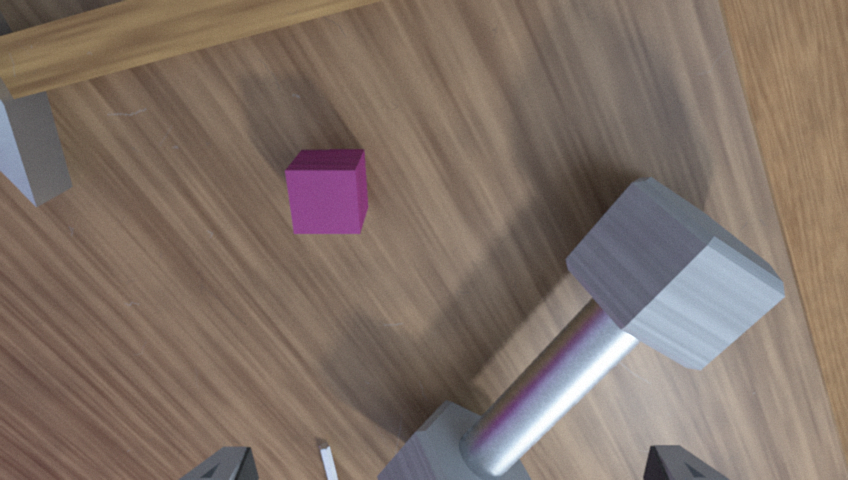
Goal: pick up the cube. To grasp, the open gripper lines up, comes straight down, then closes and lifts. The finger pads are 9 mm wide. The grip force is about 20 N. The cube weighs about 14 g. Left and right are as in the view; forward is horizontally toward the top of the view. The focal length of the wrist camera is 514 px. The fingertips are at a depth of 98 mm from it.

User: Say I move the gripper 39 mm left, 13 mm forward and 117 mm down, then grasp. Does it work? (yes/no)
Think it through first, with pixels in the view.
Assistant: Open fingertips: [245, 182] and [437, 177]
Their height above the table: 11 mm
Way in: clear.
The fingers overlap it by 14 mm from their tips.
Width at the pads: 24 mm
Once gripped, the pads press on it head-on.
Weight: about 14 g
Center of mass: [330, 190], 3 mm horizontally from the middle of where it's gripped
The pads can hold that.
Answer: yes
